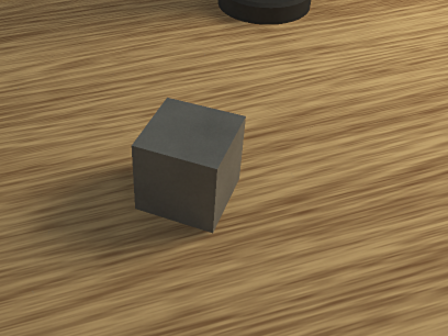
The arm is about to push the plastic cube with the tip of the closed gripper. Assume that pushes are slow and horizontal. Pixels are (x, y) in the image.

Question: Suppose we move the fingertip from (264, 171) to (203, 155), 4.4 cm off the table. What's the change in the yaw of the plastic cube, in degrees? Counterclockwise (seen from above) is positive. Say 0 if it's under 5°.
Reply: -23
